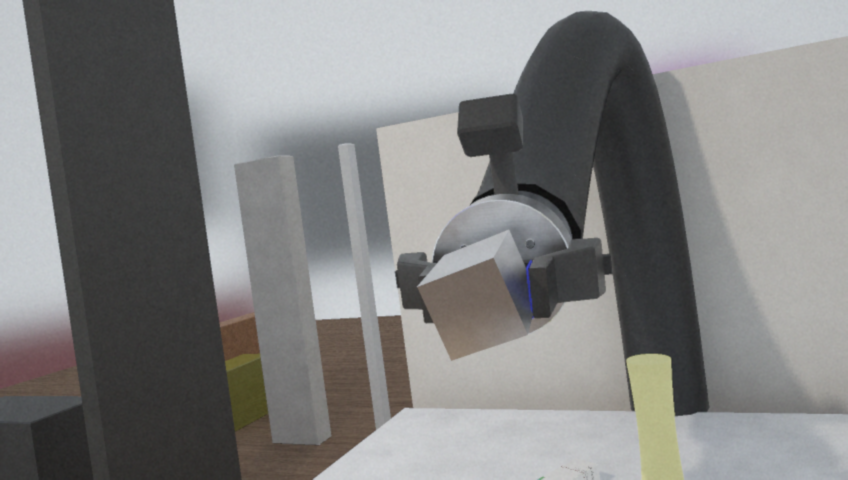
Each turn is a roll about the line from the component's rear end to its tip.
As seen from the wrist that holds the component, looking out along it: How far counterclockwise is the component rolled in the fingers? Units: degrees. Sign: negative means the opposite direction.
-16.6

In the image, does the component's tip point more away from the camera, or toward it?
Toward
